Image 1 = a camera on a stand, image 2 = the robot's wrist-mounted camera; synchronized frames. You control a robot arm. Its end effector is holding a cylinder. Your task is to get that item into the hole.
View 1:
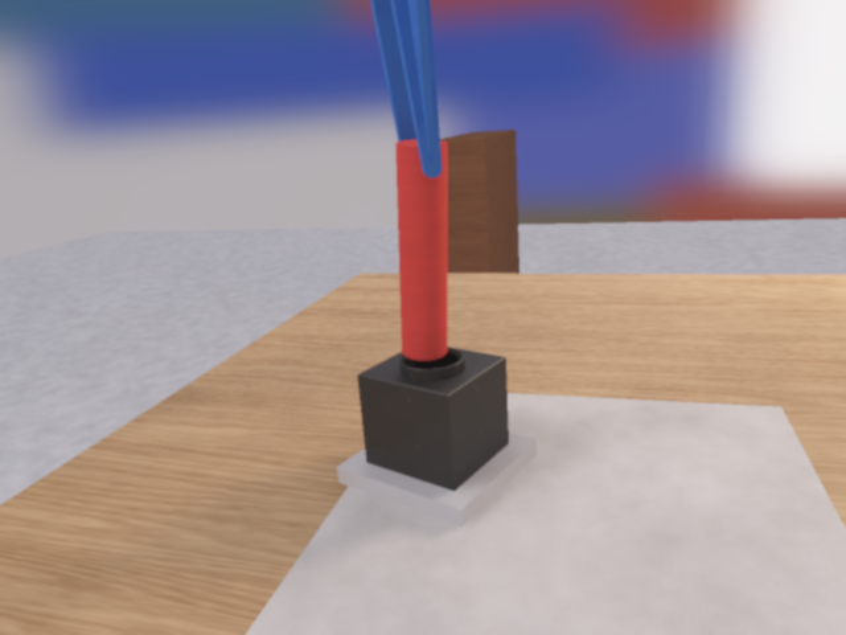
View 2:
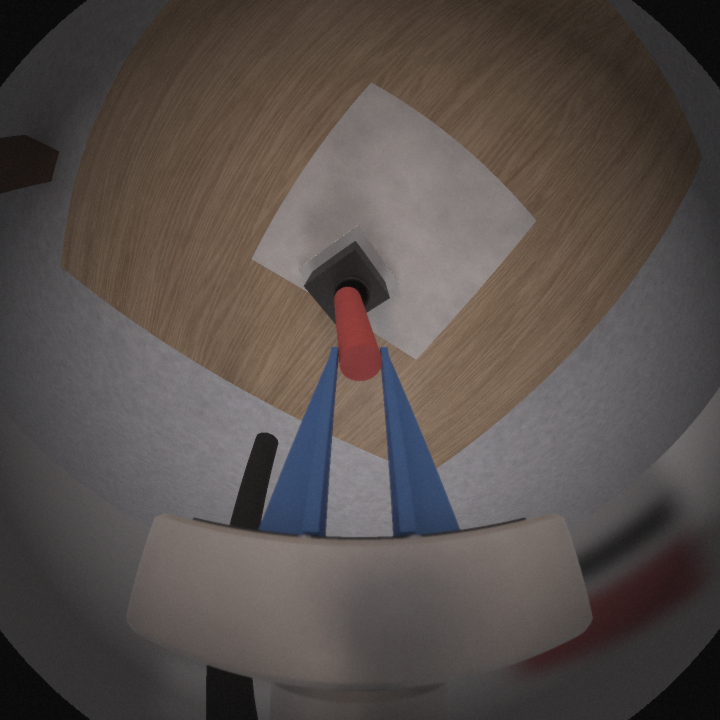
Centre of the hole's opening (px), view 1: (431, 357)
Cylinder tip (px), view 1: (424, 350)
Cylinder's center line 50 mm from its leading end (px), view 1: (423, 270)
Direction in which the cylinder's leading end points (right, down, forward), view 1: [0.01, 0.92, 0.39]
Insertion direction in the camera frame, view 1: [0.07, 0.95, 0.30]
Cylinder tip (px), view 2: (347, 299)
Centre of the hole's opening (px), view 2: (352, 296)
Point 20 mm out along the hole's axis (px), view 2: (351, 303)
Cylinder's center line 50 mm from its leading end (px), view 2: (351, 319)
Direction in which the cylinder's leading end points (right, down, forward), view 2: [-0.11, -0.52, 0.85]
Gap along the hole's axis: 3.4 mm
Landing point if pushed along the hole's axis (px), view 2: (347, 298)
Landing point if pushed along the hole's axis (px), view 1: (424, 355)
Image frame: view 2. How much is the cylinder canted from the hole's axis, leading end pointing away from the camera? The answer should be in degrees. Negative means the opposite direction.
+2
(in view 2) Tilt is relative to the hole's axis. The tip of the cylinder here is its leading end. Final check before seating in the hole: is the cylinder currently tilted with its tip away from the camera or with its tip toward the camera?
It is tilted with its tip 2° away from the camera.
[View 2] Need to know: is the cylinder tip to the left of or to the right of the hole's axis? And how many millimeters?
Left, 4.1 mm
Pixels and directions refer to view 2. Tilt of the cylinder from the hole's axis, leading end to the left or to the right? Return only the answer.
Left
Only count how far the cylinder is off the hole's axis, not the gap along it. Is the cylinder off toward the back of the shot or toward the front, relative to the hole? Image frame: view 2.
Toward the back
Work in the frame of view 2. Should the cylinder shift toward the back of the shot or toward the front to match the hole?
Toward the front
